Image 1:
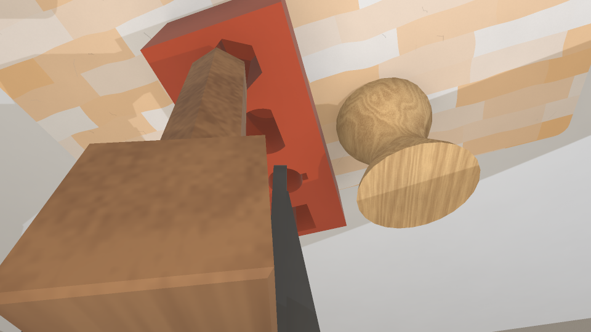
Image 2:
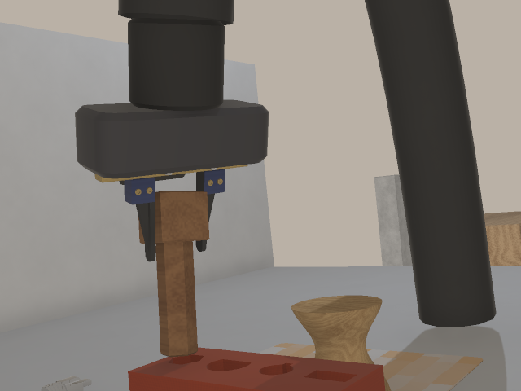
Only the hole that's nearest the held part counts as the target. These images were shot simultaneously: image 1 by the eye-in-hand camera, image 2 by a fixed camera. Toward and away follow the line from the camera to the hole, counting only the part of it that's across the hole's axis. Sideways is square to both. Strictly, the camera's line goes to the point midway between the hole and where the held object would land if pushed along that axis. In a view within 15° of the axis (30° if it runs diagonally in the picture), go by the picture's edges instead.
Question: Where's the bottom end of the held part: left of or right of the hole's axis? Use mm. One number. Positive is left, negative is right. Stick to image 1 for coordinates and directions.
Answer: +4.5
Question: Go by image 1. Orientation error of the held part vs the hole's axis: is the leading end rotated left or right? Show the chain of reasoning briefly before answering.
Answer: Leading end at (220, 75)
50 mm back along its center line: (209, 135)
If it were straight, that would be at (199, 138)
The difference has a component of 8.6 px right
At about 3.19 px/mm, that's 8.6 / 3.19 = 2.7 mm
Its tail end leans asin(2.7 / 50) = 3° that way, so its leading end points left
Final answer: Left
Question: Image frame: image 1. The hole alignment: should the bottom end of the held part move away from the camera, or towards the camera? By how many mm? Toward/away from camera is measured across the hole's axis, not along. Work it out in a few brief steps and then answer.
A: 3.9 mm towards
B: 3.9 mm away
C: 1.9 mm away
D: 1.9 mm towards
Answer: Image 1: leading end at (220, 75), hole at (234, 66)
Image 2: leading end at (179, 353), hole at (186, 359)
Let g be the gap along the axis, d the offset away from image 1's camera, and s the offset to the right in image 1
s ≈ -4.5 mm
In image 1 it looks 5.7 mm out along the axis: 0.4 g + 0.92 d + 0.03 s = 5.7
In image 2 it looks 4.4 mm out along the axis: 0.97 g - 0.24 d + 0.02 s = 4.4
Solving: g = 5.6 mm, d = 3.9 mm
Final answer: A
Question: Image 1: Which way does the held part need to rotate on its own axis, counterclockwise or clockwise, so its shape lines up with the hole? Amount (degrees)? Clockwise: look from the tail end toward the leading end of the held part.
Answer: 18 deg counterclockwise
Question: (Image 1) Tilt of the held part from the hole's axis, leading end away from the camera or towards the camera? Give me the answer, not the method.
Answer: Away
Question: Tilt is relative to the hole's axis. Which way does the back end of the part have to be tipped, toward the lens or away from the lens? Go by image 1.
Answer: Away from the lens
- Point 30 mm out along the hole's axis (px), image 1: (225, 96)
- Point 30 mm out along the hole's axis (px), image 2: (181, 317)
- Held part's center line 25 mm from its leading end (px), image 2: (177, 317)
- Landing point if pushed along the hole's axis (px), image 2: (180, 361)
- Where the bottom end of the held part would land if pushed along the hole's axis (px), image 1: (222, 70)
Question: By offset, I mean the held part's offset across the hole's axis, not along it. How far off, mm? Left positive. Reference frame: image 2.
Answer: 4.2 mm
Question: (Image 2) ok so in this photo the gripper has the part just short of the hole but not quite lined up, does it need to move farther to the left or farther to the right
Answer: farther to the right
